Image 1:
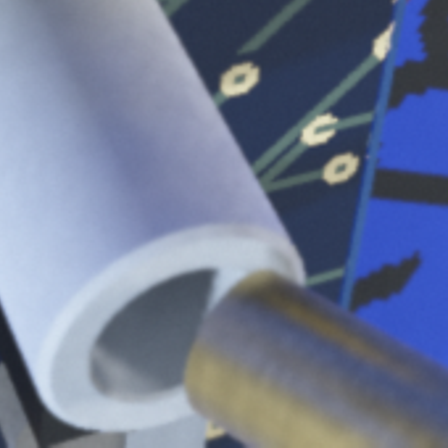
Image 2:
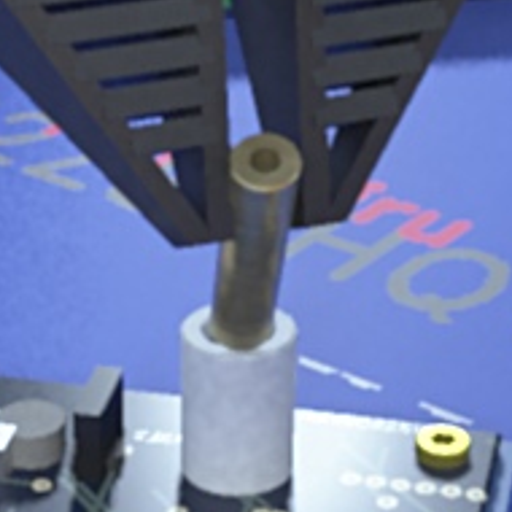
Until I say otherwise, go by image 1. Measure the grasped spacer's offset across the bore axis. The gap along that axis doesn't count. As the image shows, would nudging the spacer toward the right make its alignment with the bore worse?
Yes

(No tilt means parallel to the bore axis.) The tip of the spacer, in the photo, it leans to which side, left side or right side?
left
